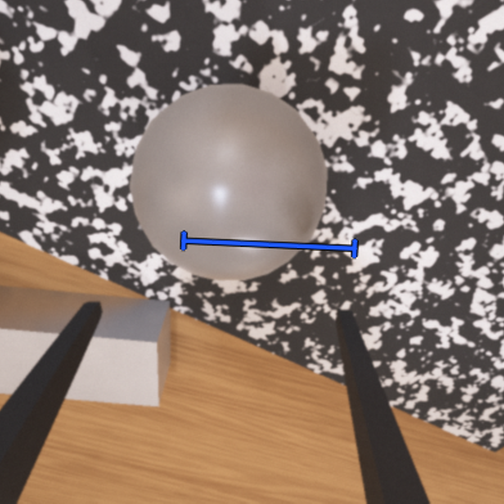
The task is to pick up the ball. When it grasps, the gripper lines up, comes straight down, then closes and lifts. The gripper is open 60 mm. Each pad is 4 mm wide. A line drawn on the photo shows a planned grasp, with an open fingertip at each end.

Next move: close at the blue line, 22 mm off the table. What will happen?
A finger catches its edge, and pushes it aside.
